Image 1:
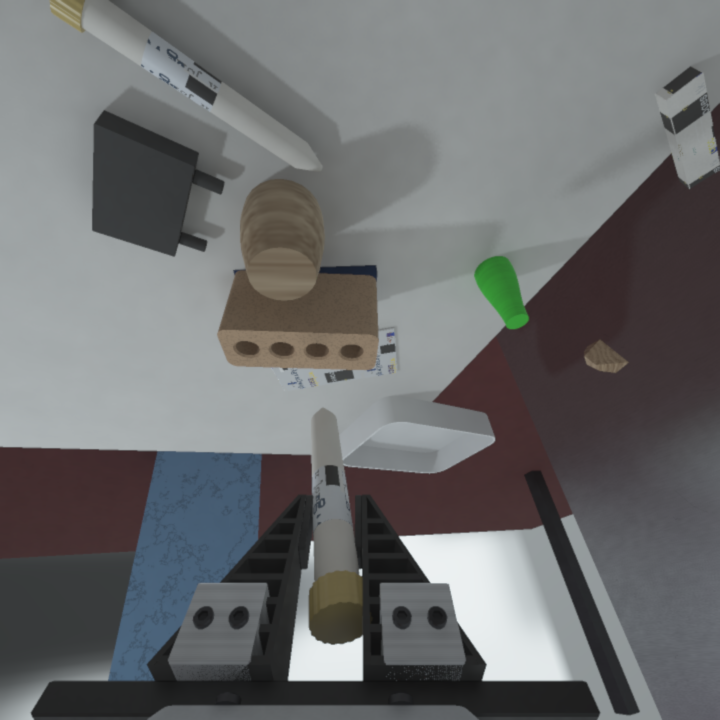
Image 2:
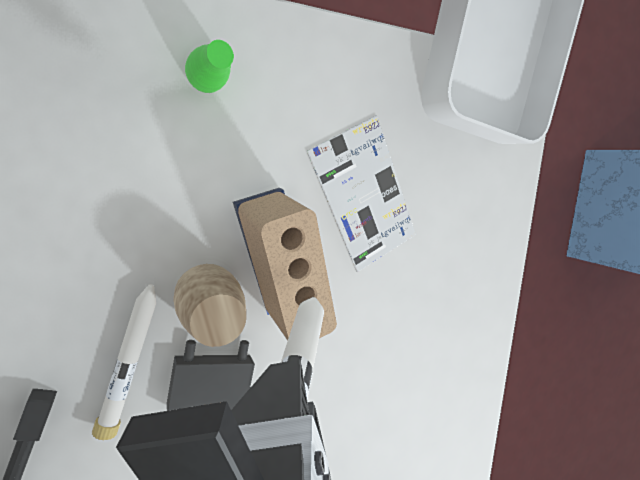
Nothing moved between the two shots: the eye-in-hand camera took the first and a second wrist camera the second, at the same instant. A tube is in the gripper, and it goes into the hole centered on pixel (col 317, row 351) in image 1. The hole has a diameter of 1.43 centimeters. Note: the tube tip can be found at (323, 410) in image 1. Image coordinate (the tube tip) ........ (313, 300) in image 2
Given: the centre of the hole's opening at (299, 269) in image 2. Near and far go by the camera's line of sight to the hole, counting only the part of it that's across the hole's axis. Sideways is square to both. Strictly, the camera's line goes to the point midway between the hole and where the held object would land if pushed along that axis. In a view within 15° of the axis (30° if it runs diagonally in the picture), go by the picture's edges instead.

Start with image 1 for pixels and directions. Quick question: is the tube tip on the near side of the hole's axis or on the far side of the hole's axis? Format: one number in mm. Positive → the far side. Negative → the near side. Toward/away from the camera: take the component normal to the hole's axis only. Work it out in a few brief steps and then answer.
Image 1: leading end at (323, 410), hole at (317, 351)
Image 2: leading end at (313, 300), hole at (299, 269)
Let g be the gap along the axis, d the offset away from image 1's camera, and s the offset to the right in image 1
s ≈ 5.6 mm
In image 1 it looks 29.7 mm out along the axis: 0.79 g + 0.61 d - 0.01 s = 29.7
In image 2 it looks 6.2 mm across the axis (down is positive): -0.83 d - 0.55 s = 6.2
Solving: g = 46.3 mm, d = -11.2 mm
So: -11.2
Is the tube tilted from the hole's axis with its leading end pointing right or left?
Left
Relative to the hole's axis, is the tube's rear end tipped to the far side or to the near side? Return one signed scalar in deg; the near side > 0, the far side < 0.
+33
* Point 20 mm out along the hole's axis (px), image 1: (315, 379)
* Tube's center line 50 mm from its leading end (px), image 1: (328, 473)
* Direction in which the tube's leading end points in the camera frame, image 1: [-0.13, -0.37, 0.92]
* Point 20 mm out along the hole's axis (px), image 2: (313, 282)
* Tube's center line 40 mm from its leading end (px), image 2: (301, 347)
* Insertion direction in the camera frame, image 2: [-0.44, -0.31, 0.84]
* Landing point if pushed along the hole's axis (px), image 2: (281, 266)
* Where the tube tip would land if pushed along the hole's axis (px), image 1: (327, 341)
